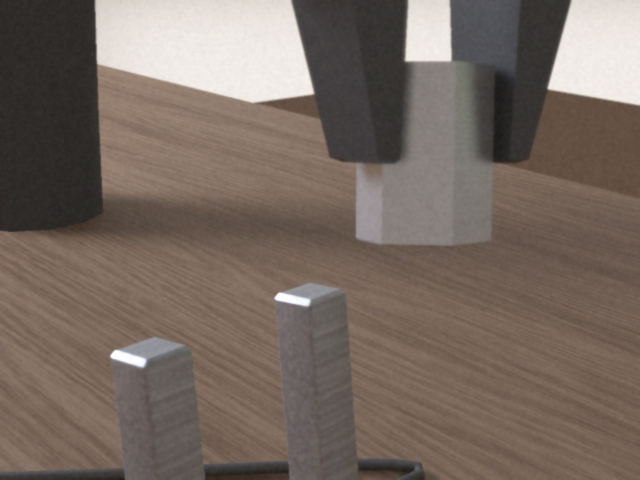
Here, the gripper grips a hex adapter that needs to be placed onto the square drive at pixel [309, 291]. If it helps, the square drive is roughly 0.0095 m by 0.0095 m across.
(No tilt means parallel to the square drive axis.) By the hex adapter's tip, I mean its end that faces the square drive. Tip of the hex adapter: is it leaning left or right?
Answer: Left.

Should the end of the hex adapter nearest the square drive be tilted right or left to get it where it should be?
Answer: right

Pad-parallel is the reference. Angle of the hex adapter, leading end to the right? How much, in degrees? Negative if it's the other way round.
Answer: 0.0

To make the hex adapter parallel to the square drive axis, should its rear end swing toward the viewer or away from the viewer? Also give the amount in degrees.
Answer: Toward, 8.6°

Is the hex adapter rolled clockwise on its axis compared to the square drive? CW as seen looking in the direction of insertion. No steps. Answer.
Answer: No

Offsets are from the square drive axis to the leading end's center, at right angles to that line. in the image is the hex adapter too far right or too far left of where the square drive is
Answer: too far right

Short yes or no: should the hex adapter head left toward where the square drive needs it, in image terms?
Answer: Yes

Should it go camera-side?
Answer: No.

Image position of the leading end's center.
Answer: (422, 241)

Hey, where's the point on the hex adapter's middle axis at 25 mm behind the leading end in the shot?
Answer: (425, 84)

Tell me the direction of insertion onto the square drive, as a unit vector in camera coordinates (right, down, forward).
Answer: [0.07, 0.97, 0.24]

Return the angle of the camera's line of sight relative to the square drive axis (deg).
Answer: 73.8°

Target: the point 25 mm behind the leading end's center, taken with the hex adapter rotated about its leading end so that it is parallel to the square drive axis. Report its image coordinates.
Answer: (414, 85)

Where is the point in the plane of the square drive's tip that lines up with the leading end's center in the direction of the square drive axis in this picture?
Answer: (426, 315)
